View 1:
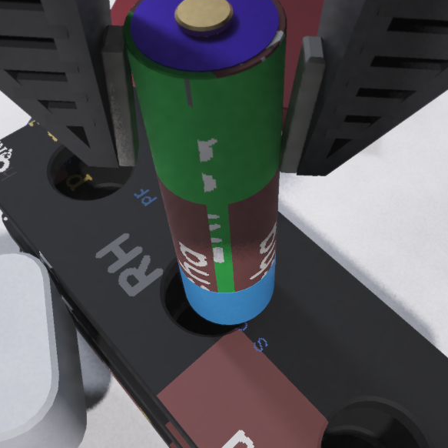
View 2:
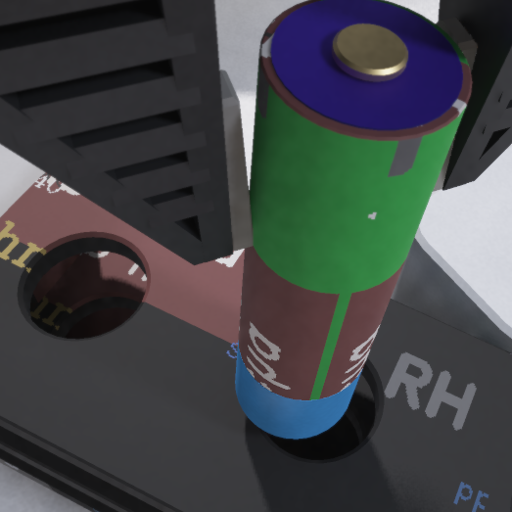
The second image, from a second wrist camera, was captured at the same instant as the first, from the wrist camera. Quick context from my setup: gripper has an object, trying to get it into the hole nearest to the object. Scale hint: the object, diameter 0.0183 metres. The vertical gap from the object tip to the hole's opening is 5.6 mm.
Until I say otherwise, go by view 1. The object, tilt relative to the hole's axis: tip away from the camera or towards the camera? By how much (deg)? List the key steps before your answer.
If it were straight, the object would be seen about 27° from end-on
It's seen about 26° from end-on
Its rear end leans 27 - 26 = 1° towards the camera, so its tip points away from the camera
=> 1° away

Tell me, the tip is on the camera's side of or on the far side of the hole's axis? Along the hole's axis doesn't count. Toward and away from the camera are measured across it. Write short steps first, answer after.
View 1: tip at (229, 282), hole at (210, 287)
View 2: tip at (294, 382), hole at (318, 396)
Let g be the gap along the axis, d the offset away from view 1's camera, and s the offset to the right in view 1
s ≈ 3.8 mm
In view 1 it looks 1.0 mm out along the axis: 0.44 g + 0.9 d - 0.03 s = 1.0
In view 2 it looks 1.4 mm out along the axis: 0.37 g - 0.79 d - 0.49 s = 1.4
Solving: g = 5.6 mm, d = -1.5 mm
=> camera's side

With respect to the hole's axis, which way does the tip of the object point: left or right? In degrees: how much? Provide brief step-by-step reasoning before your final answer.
Tip at (229, 282)
50 mm back along its center line: (213, 113)
If it were straight, that would be at (235, 110)
The difference has a component of 22.1 px left
At about 7.54 px/mm, that's 22.1 / 7.54 = 2.9 mm
Its rear end leans asin(2.9 / 50) = 3° that way, so its tip points right
=> 3° right

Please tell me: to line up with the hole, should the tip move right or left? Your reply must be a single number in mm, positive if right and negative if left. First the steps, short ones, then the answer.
Tip at (229, 282), hole at (210, 287)
Gap along the axis ≈ 5.6 mm
Pushed straight in, it lands at (228, 294)
Its miss has a component of 18.1 px right
Scale that way ≈ 4.71 px/mm
Offset = 18.1 / 4.71 = 3.8 mm
=> -3.8
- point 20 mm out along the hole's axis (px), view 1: (209, 239)
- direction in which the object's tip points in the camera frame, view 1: [0.04, 0.61, 0.79]
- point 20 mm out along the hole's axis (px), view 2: (328, 342)
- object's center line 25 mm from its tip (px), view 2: (313, 300)
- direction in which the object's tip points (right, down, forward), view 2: [-0.17, 0.60, 0.78]
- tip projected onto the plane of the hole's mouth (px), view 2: (293, 395)

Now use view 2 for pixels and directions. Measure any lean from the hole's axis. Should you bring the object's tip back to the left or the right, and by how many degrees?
The right, 3°

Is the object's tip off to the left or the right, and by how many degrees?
The left, 3°
